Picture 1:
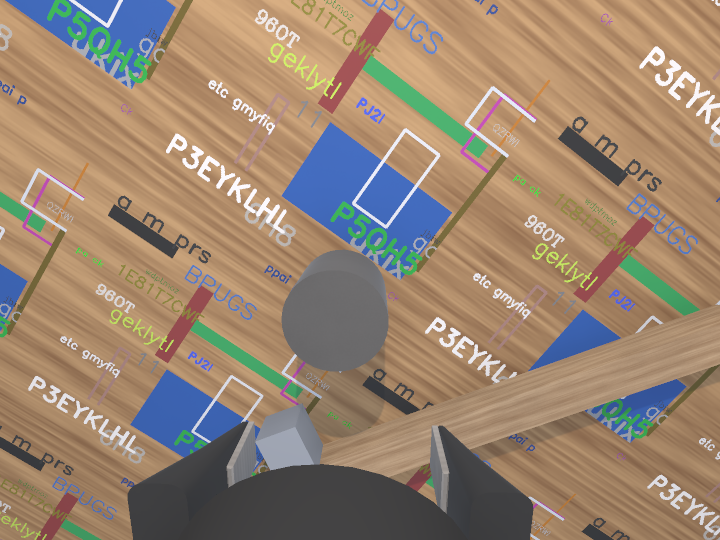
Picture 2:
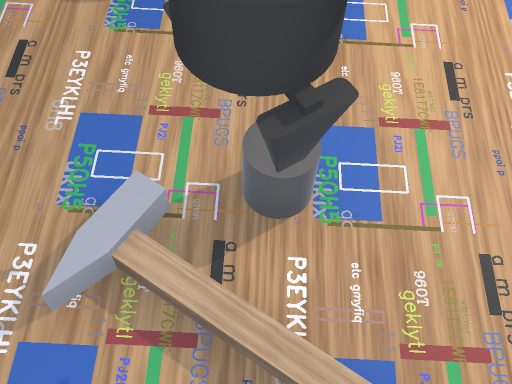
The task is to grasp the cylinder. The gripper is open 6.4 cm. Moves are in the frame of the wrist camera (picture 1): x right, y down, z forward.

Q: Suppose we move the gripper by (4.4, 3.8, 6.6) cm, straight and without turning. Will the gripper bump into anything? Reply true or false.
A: false

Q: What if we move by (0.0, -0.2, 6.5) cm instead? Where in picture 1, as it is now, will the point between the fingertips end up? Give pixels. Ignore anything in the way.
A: (347, 389)

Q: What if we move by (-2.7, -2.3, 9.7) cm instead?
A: (303, 338)

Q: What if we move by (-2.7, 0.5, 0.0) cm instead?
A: (268, 457)

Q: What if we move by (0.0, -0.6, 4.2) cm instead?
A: (346, 392)

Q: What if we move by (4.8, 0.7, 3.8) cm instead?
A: (450, 424)

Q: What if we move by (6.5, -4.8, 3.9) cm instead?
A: (487, 304)

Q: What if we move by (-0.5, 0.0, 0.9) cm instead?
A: (330, 433)

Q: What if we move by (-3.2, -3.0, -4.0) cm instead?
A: (217, 392)
